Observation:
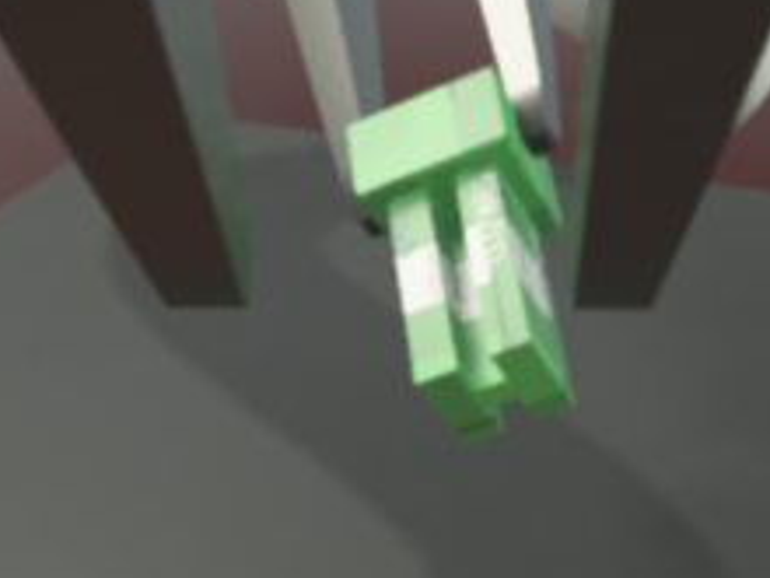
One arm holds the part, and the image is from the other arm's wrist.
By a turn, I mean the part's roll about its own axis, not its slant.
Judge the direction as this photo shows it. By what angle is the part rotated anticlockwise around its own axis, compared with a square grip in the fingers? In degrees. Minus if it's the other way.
-4
